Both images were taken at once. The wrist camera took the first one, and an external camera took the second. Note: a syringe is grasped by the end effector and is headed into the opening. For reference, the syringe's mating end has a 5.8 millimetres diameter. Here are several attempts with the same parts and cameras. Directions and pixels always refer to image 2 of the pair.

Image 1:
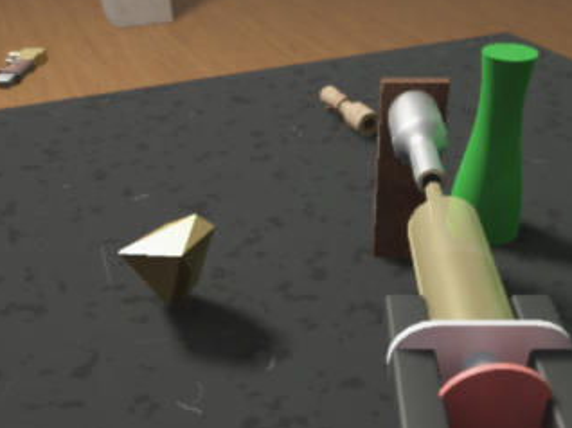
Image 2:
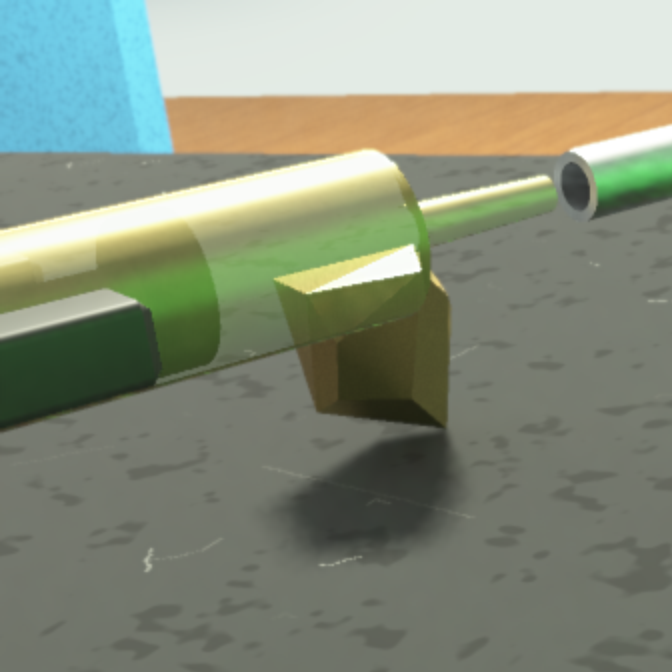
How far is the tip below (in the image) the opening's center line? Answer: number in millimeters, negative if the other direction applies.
0.0

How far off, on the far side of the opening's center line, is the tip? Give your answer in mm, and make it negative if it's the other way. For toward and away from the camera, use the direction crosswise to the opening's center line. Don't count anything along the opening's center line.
0.0

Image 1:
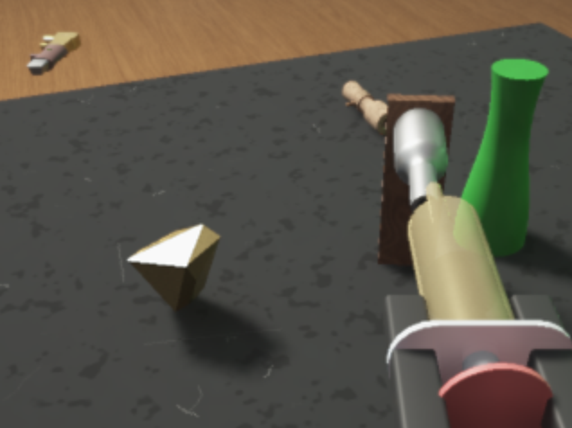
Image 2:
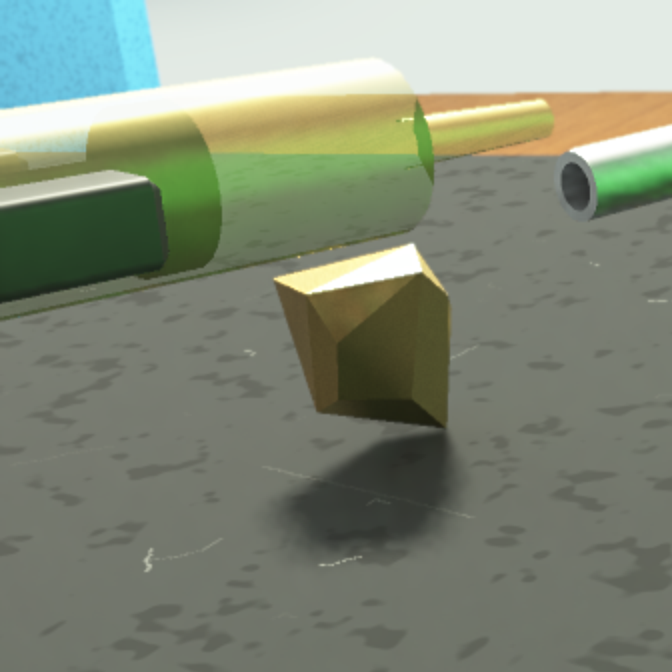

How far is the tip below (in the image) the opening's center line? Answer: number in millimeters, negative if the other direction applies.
-9.3

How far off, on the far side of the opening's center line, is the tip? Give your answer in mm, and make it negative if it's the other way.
-3.5

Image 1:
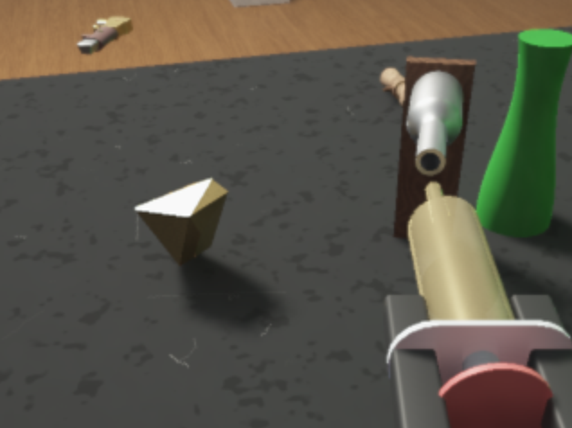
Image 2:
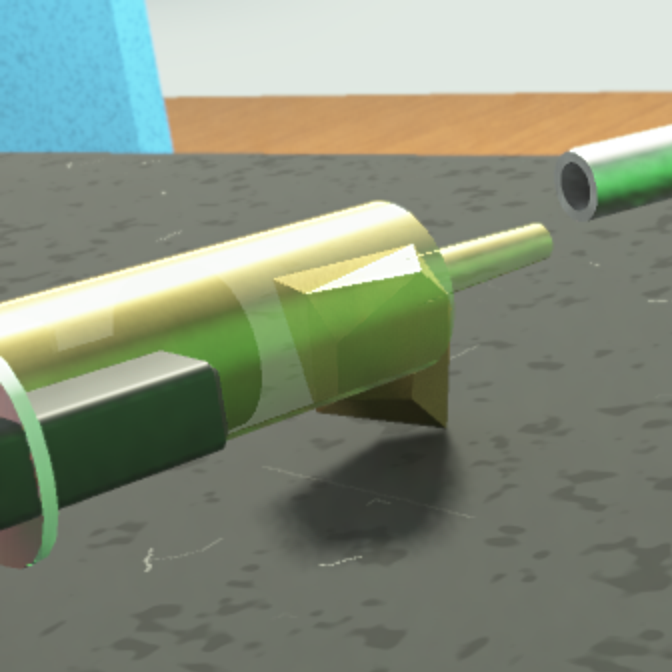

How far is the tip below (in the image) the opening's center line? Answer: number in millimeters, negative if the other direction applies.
5.7

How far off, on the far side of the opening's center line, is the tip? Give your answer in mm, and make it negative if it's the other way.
-0.3
